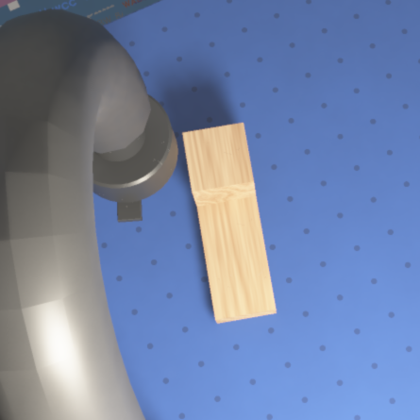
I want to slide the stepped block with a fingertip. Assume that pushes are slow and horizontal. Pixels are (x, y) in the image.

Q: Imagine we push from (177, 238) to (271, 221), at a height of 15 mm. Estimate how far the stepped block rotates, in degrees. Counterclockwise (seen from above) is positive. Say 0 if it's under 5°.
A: 47

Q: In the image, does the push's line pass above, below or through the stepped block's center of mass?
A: Below it

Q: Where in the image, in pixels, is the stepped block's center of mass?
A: (226, 202)
